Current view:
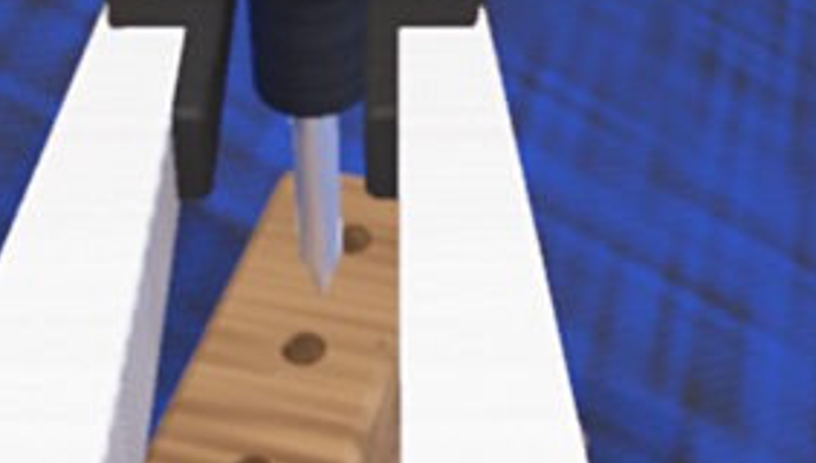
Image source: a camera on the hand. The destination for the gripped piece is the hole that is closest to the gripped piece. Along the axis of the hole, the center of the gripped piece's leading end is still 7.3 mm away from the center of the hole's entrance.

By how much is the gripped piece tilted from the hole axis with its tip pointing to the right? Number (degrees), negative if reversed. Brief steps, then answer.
Tip at (321, 292)
30 mm back along its center line: (310, 36)
If it were straight, that would be at (312, 23)
The difference has a component of 2.4 px to the left
At about 12.64 px/mm, that's 2.4 / 12.64 = 0.2 mm
Its back end leans asin(0.2 / 30) = 0° that way
=> 0
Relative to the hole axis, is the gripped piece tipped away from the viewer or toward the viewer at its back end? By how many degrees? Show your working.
Tip at (321, 292)
30 mm back along its center line: (310, 36)
If it were straight, that would be at (312, 23)
The difference has a component of 12.9 px toward the viewer
At about 7.64 px/mm, that's 12.9 / 7.64 = 1.7 mm
Its back end leans asin(1.7 / 30) = 3° that way, so its tip points away from the viewer
=> Toward, 3 degrees
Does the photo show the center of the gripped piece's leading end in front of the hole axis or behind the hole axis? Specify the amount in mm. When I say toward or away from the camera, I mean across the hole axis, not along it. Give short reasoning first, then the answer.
Tip at (321, 292), hole at (303, 348)
Gap along the axis ≈ 7.3 mm
Pushed straight in, it lands at (323, 350)
Its miss has a component of 2.8 px toward the viewer
Scale that way ≈ 8.28 px/mm
Offset = 2.8 / 8.28 = 0.3 mm
=> In front, 0.3 mm
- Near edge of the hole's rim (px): (304, 366)
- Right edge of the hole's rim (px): (326, 347)
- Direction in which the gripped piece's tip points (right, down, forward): [0.01, 0.80, 0.60]
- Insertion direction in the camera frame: [0.00, 0.83, 0.55]
